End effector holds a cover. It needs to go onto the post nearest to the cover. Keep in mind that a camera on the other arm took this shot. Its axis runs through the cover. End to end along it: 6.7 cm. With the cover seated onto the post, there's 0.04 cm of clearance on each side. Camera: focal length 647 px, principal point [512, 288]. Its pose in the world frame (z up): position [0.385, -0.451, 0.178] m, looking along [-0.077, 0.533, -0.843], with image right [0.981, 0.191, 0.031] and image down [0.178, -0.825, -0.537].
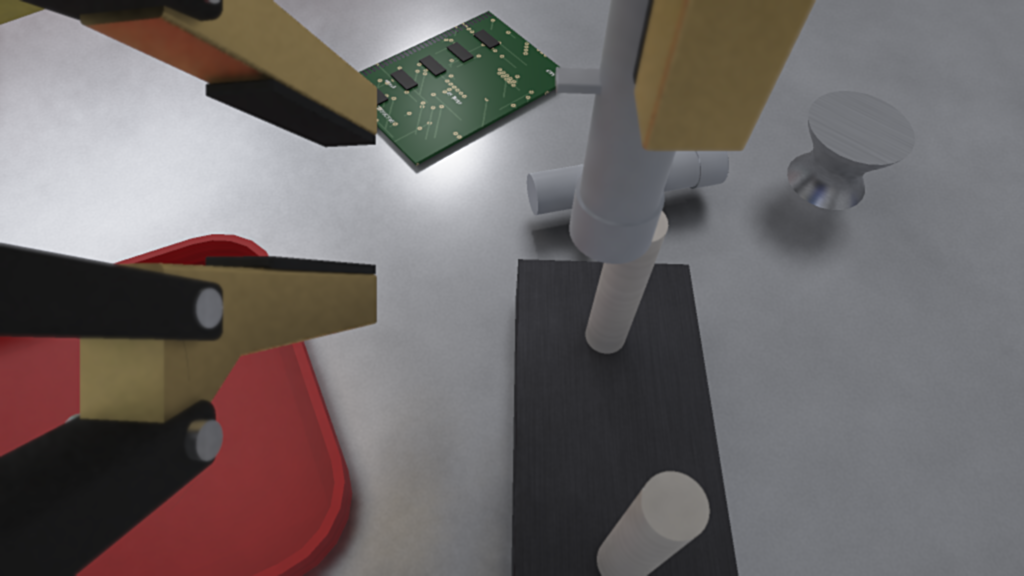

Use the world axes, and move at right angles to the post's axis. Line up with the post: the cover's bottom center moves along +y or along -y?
+y
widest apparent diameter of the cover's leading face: 83 px
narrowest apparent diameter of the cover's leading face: 62 px
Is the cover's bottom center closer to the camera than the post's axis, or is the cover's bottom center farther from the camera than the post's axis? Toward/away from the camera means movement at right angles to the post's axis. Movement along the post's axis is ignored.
closer
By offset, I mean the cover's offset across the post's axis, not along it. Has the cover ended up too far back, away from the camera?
No
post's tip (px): [642, 221]
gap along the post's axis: 10 mm
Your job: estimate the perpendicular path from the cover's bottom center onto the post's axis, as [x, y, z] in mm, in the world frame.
[6.9, 12.0, 0.0]
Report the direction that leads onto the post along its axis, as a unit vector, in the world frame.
[0.00, 0.00, -1.00]
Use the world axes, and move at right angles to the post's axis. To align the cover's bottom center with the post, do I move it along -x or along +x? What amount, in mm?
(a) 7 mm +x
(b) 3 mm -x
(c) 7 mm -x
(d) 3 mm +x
a
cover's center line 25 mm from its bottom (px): [635, 127]
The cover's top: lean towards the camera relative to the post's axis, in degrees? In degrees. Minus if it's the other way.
-2.7
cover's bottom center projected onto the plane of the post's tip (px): [602, 262]
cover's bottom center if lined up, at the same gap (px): [652, 190]
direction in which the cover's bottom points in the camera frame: [-0.03, 0.58, 0.82]
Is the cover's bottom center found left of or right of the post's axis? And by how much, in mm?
left, 5 mm
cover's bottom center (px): [610, 232]
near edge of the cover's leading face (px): [600, 263]
